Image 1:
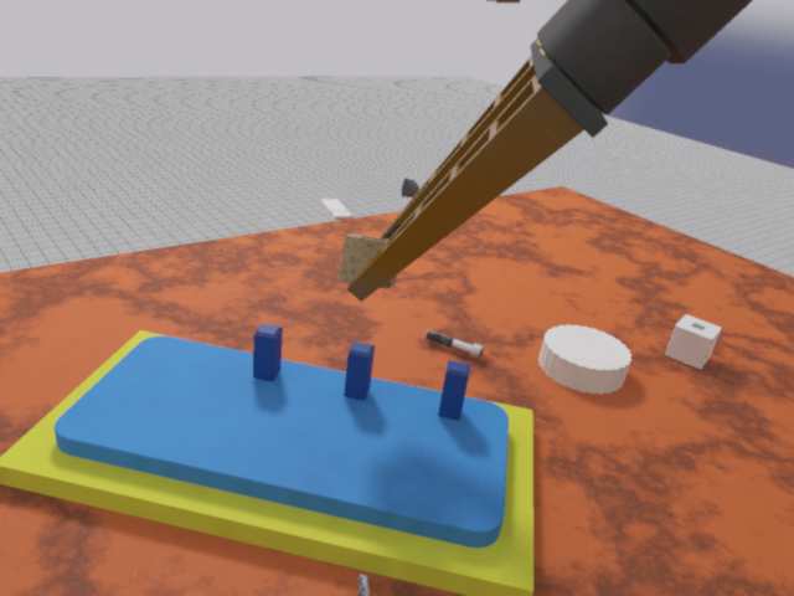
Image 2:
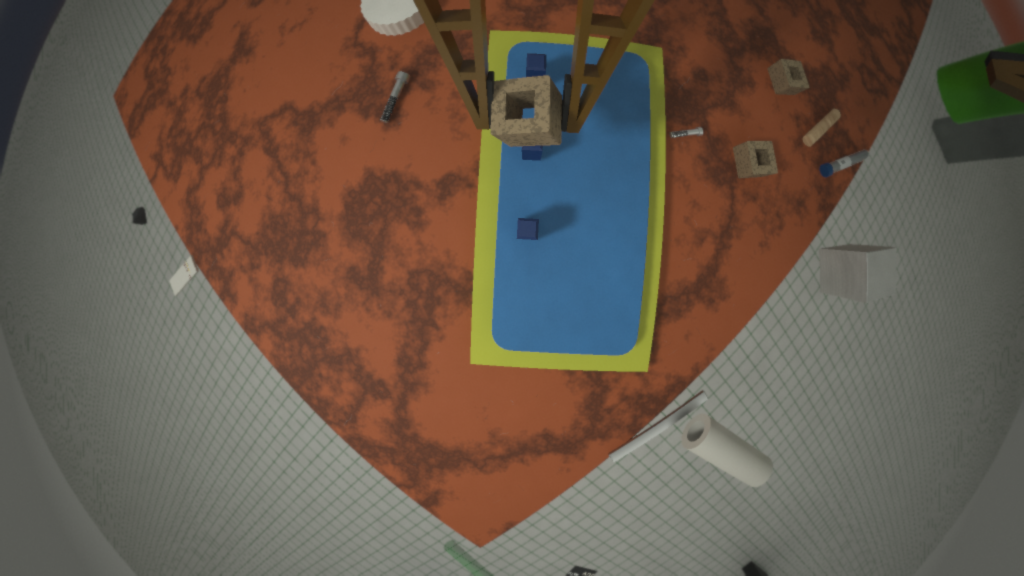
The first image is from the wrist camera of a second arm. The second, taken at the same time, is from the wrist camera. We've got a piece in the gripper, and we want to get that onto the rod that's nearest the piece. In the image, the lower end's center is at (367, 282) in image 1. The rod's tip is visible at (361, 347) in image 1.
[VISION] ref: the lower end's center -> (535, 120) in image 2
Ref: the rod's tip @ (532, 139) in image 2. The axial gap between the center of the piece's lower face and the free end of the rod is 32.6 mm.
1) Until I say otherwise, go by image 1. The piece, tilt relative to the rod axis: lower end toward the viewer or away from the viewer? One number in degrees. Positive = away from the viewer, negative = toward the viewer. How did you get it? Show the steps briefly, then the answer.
If it were straight, the piece would be seen about 64° from end-on
It's seen about 83° from end-on
Its top leans 83 - 64 = 19° away from the viewer, so its lower end points toward the viewer
=> -19
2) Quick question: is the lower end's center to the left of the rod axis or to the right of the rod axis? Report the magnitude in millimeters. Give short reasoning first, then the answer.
Lower end at (367, 282), rod at (361, 347)
Gap along the axis ≈ 32.6 mm
Pushed straight on, it lands at (360, 347)
Its miss has a component of 1.4 px to the left
Scale that way ≈ 2.23 px/mm
Offset = 1.4 / 2.23 = 0.6 mm
=> left, 0.6 mm
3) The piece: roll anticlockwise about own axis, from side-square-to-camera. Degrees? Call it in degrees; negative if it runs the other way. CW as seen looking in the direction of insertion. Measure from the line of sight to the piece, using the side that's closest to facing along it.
-8
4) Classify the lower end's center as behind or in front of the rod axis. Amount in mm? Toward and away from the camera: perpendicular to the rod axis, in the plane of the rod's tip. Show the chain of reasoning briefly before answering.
Image 1: lower end at (367, 282), rod at (361, 347)
Image 2: lower end at (535, 120), rod at (532, 139)
Let g be the gap along the axis, d the offset away from image 1's camera, and s the offset to the right in image 1
s ≈ -0.6 mm
In image 1 it looks 27.7 mm out along the axis: 0.86 g + 0.52 d = 27.7
In image 2 it looks 0.4 mm across the axis (right is positive): -0.98 d - 0.2 s = 0.4
Solving: g = 32.4 mm, d = -0.3 mm
=> in front, 0.3 mm
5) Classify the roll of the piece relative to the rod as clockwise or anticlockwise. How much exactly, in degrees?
anticlockwise, 1°
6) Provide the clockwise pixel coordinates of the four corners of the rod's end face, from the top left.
(355, 341), (371, 344), (368, 353), (351, 349)
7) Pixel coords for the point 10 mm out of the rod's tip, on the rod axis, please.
(364, 327)
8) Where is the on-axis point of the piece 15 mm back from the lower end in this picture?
(372, 247)
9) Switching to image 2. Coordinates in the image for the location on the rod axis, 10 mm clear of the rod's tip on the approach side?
(533, 134)
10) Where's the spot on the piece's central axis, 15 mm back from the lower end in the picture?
(523, 108)
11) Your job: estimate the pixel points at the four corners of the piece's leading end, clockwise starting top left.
(510, 97), (562, 94), (561, 145), (508, 147)
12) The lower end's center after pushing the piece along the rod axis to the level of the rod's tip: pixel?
(533, 140)
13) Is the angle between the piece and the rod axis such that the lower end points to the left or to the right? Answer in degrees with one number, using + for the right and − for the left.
+18
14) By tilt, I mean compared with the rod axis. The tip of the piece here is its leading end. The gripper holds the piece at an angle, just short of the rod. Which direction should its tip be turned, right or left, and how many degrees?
Left, 18 degrees
